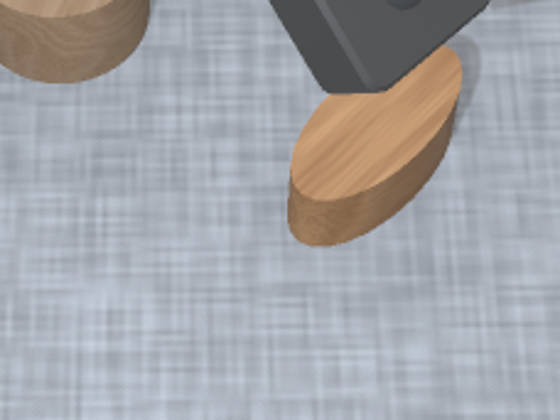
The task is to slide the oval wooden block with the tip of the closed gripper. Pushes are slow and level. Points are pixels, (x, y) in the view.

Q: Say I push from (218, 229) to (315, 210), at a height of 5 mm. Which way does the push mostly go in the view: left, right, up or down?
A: right

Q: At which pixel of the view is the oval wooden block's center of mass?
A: (374, 144)

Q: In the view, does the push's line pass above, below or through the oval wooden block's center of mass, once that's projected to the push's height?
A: Below it

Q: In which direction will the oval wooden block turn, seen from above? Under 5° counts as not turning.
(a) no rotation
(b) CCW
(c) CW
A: b
